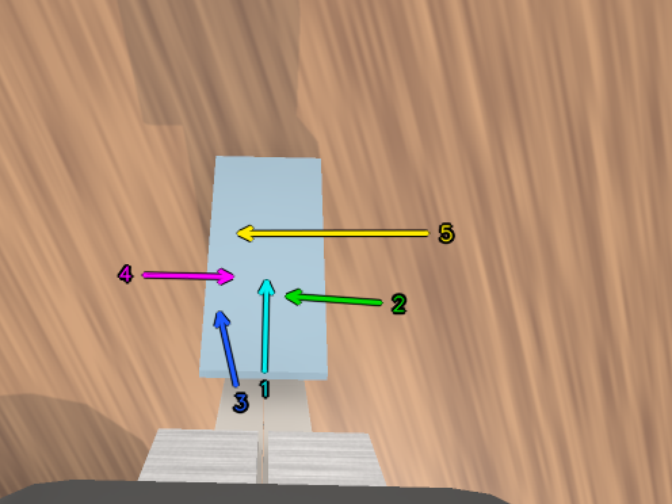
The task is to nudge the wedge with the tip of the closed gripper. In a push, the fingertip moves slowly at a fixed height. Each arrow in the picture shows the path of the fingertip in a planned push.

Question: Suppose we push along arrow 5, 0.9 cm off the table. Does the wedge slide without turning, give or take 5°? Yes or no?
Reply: No

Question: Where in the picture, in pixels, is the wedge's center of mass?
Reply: (265, 275)

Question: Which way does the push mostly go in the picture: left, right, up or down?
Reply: left

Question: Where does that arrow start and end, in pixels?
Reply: From (426, 233) to (240, 233)
